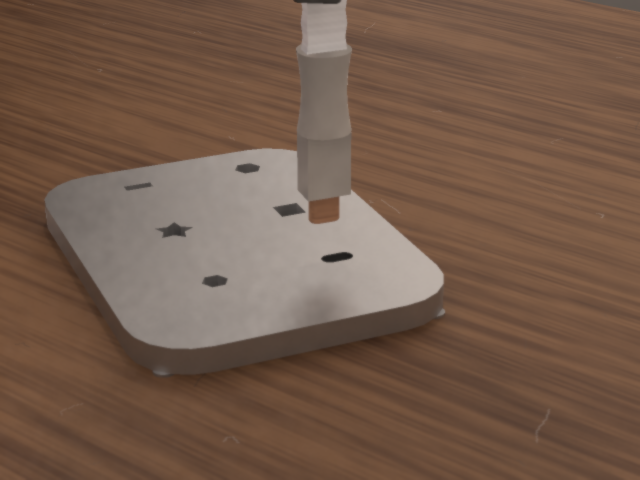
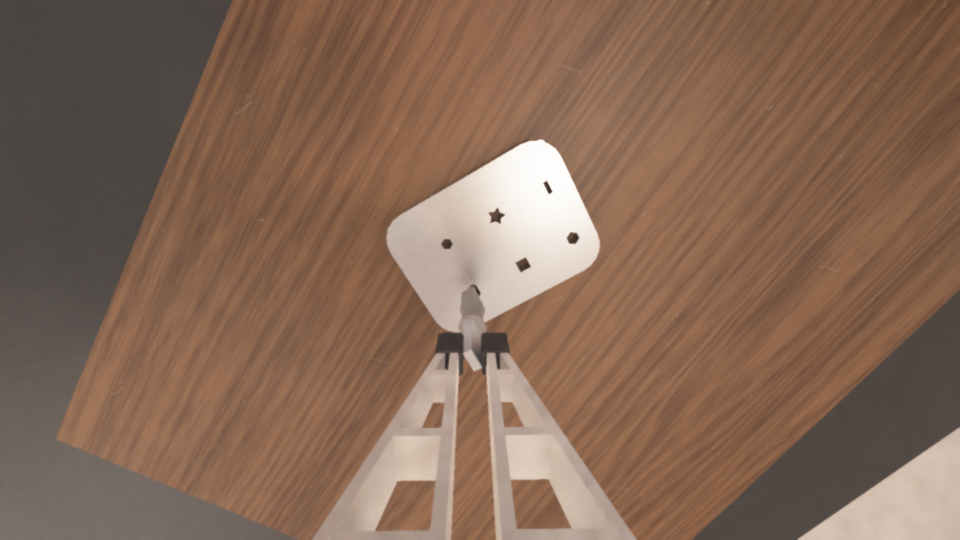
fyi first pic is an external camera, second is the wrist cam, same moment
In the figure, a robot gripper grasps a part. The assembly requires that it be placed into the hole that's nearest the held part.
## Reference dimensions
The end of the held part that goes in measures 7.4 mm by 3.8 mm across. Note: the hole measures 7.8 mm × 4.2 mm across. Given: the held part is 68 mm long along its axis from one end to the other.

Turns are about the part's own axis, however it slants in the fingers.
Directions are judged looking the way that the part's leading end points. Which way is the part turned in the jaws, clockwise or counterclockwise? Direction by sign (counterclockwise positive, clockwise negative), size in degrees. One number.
+28
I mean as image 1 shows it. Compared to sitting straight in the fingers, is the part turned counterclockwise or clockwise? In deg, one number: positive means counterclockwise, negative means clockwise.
+28
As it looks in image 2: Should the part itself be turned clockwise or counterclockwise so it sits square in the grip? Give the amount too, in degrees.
Clockwise, 28 deg
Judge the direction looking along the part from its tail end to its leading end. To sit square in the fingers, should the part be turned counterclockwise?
No
